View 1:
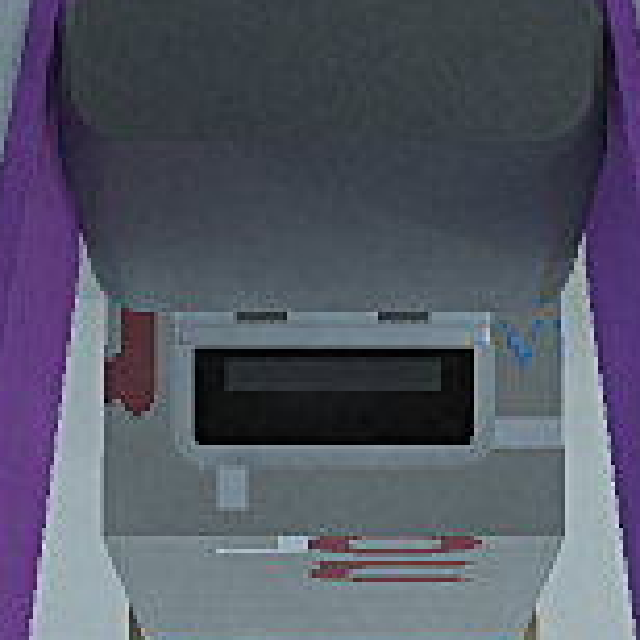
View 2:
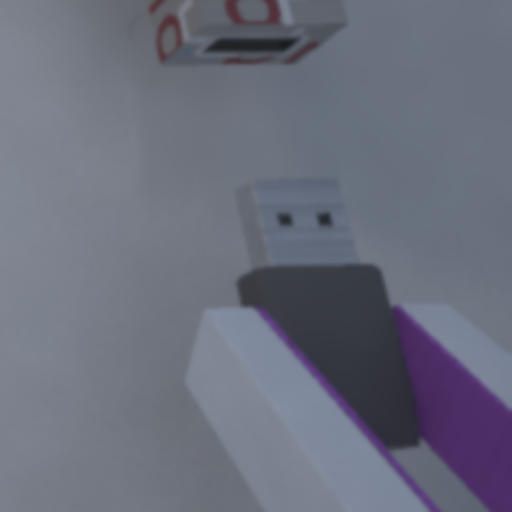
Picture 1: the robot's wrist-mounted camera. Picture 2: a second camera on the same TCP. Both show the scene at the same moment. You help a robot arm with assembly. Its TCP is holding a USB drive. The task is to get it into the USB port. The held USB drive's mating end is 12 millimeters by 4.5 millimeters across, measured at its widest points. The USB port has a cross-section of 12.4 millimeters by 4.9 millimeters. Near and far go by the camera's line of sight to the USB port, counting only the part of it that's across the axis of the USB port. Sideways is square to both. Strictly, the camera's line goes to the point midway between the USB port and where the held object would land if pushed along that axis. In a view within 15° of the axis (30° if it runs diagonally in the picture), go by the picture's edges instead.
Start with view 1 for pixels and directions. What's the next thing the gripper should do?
It's lined up and straight, so guide it straight in.
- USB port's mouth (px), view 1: x=333, y=391
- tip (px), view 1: x=332, y=291
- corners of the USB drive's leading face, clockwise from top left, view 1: x=178, y=234, x=486, y=234, x=488, y=348, x=176, y=348
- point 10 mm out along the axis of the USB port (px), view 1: x=333, y=346
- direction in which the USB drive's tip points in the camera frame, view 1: [0.00, 0.29, 0.96]
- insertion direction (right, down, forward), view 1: [0.00, 0.29, 0.96]
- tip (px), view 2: x=285, y=183
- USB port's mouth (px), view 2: x=251, y=45
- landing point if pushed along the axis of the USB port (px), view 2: x=251, y=45
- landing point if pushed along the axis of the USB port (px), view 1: x=332, y=390
